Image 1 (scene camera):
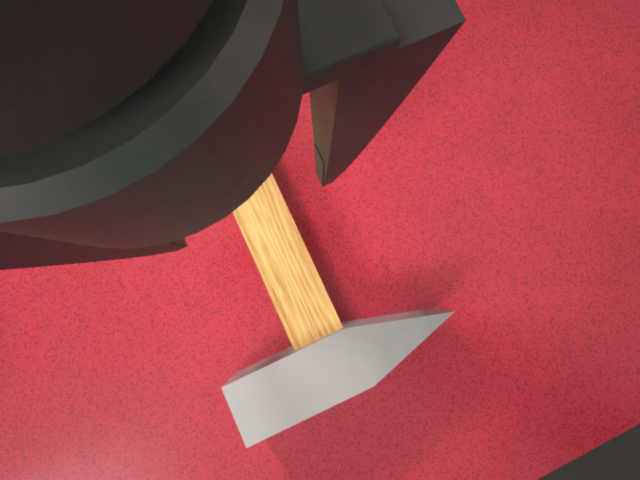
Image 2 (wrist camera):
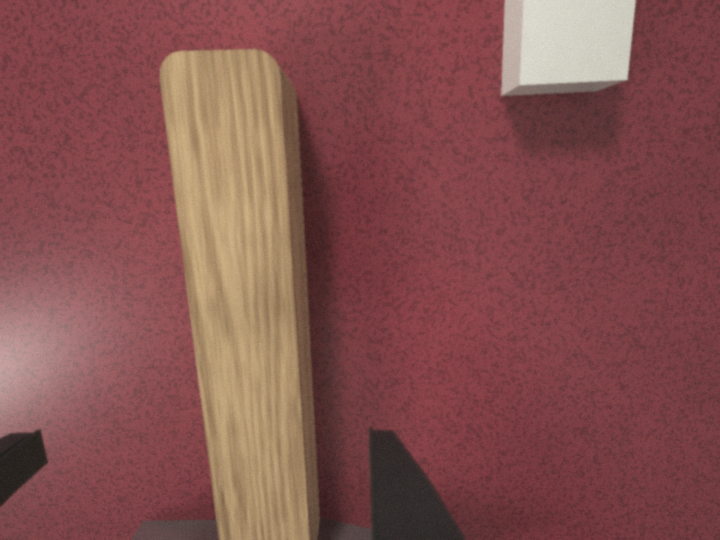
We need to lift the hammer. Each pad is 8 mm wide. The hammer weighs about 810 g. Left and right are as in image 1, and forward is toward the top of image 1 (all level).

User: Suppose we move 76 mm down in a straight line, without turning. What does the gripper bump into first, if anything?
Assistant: The table
